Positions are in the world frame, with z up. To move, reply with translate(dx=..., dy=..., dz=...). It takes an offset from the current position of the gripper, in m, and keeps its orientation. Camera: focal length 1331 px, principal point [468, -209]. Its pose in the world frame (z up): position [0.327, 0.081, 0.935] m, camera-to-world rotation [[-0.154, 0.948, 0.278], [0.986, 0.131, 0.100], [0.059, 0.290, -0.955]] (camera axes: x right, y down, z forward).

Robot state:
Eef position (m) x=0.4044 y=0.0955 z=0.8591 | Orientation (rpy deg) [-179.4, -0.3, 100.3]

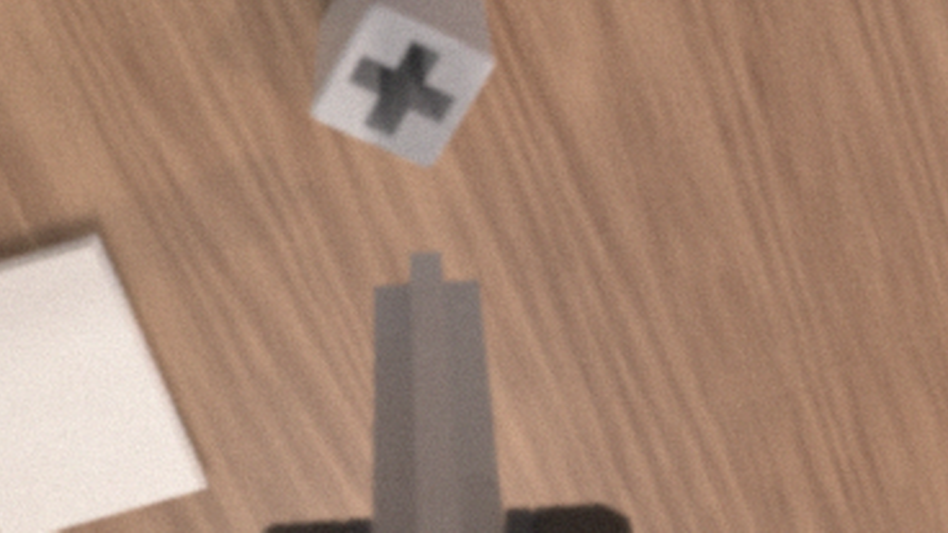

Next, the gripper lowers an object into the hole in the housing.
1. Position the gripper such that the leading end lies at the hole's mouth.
translate(dx=-0.0168, dy=-0.0046, dz=-0.0061)
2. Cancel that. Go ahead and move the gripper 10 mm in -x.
translate(dx=-0.0100, dy=0.0000, dz=0.0000)
